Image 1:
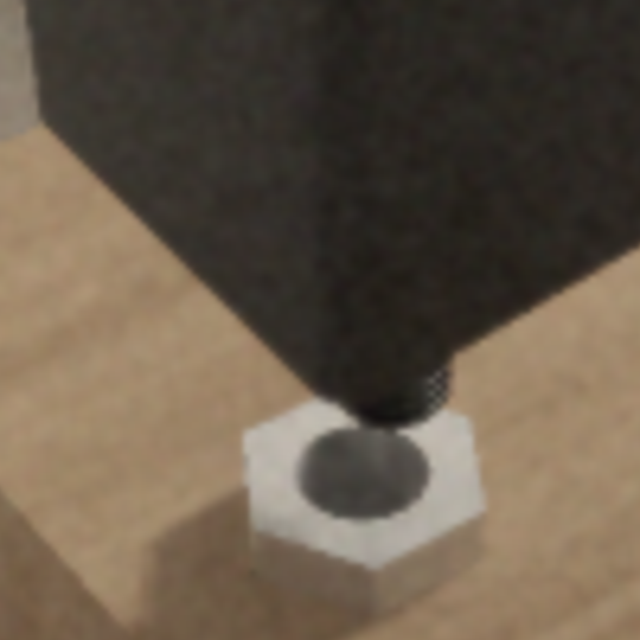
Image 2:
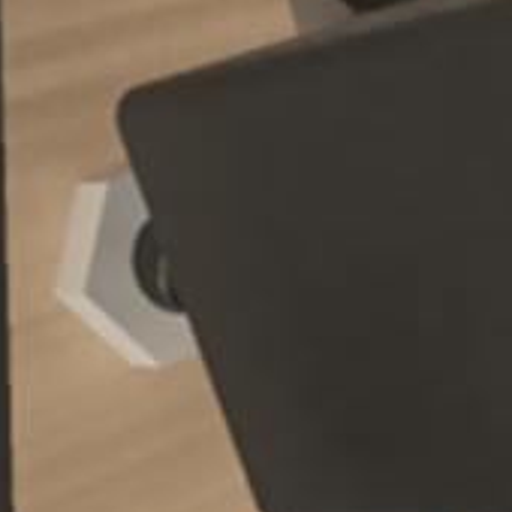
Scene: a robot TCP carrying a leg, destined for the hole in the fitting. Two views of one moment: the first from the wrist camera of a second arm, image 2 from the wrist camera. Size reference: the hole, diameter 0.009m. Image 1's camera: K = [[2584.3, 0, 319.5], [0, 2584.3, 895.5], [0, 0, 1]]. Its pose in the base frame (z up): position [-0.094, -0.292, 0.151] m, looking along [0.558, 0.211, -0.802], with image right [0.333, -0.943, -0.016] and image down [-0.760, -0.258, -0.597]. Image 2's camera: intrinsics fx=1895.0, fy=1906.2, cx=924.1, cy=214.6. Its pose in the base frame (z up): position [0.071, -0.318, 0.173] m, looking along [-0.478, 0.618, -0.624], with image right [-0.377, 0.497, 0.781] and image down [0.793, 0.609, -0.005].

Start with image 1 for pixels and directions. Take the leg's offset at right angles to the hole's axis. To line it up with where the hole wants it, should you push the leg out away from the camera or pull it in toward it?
Pull in
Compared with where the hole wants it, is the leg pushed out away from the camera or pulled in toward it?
Pushed out
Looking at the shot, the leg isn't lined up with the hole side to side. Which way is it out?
Right
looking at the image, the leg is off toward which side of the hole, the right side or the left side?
the right side
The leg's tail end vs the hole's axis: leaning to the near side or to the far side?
Near side
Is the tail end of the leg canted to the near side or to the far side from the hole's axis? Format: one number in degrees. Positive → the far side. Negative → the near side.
-6
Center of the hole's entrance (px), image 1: (362, 472)
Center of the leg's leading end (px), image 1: (390, 387)
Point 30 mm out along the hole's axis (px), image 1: (360, 86)
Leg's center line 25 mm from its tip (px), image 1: (393, 82)
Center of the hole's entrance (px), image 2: (184, 258)
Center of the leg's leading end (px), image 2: (201, 269)
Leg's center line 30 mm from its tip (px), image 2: (452, 232)
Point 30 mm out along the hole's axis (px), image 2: (413, 262)
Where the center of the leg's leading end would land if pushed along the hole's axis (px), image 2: (159, 268)
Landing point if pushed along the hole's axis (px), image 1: (390, 457)
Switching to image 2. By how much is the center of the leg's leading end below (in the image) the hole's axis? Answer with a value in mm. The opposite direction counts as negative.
0.8
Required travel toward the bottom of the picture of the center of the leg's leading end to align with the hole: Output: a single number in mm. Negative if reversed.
-0.8
